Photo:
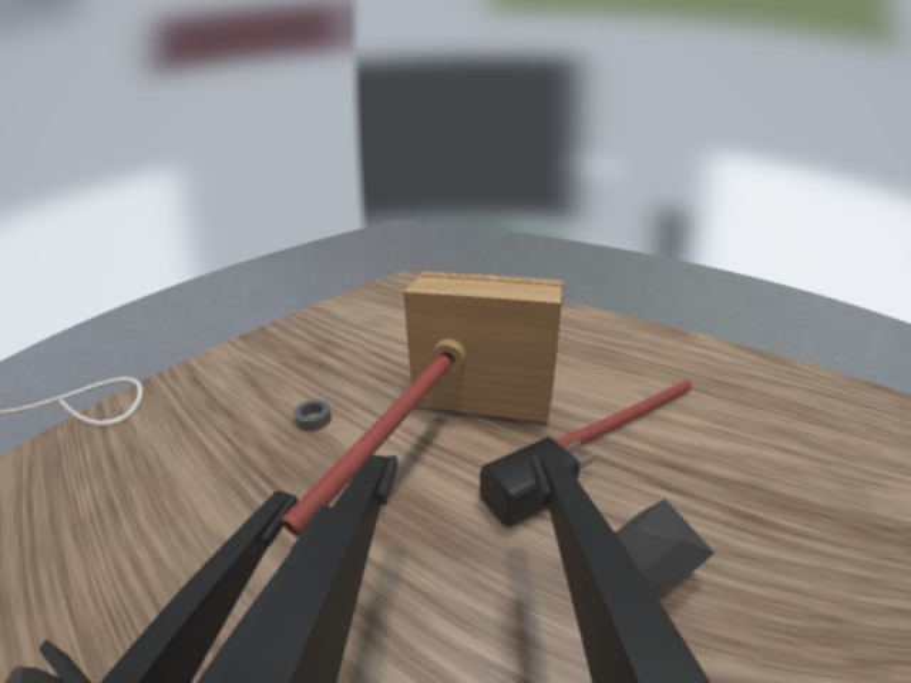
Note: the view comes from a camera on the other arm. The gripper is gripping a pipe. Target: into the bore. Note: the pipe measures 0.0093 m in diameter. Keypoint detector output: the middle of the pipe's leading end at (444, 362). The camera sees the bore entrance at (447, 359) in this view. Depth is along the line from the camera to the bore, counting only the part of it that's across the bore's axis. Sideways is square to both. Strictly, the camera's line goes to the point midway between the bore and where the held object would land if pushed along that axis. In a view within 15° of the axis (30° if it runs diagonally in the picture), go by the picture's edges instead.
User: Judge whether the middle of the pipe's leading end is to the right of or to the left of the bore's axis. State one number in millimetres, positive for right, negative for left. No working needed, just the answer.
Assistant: -0.6
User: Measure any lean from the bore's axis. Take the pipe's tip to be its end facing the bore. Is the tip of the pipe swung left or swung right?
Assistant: It's swung right.
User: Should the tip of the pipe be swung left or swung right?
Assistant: It should be swung left.
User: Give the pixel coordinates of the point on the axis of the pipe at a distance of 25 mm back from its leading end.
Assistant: (424, 383)
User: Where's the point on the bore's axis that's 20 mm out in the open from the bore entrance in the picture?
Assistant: (437, 376)
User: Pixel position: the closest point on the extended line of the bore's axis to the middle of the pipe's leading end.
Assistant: (445, 362)
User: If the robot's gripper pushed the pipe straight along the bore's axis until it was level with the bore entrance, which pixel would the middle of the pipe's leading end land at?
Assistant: (446, 359)
